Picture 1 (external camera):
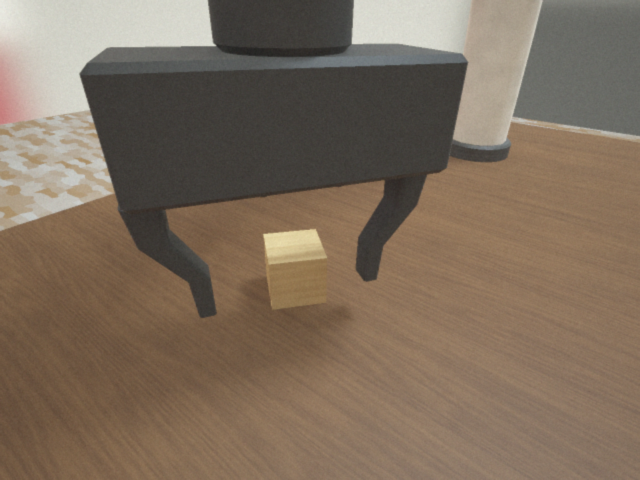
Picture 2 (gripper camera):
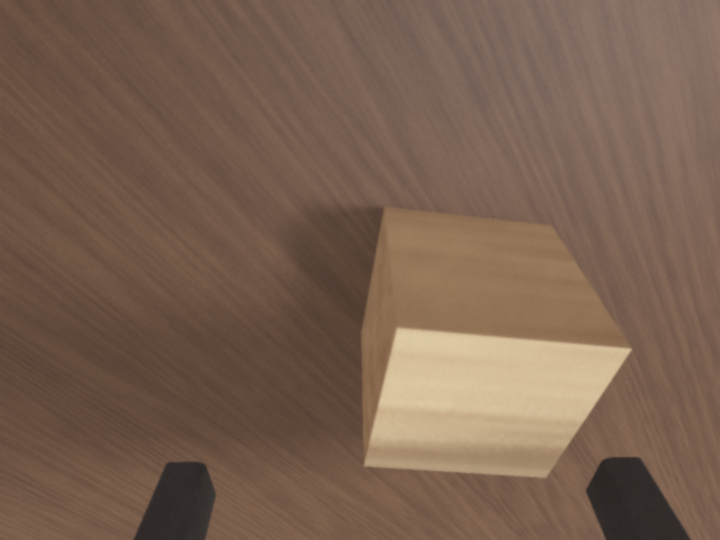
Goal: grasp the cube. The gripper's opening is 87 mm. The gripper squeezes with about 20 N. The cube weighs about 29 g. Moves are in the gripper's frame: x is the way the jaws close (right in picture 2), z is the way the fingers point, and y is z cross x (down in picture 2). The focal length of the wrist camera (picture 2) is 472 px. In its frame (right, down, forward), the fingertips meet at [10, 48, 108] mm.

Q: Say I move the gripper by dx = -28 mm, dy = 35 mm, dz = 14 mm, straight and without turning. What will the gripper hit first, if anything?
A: Nothing

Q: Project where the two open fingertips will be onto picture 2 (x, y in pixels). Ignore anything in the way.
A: [148, 500] and [444, 497]

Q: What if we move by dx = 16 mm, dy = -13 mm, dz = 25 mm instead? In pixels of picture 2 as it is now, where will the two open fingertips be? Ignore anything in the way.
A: [289, 359] and [632, 356]

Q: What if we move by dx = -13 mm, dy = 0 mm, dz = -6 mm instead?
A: [144, 509] and [545, 504]
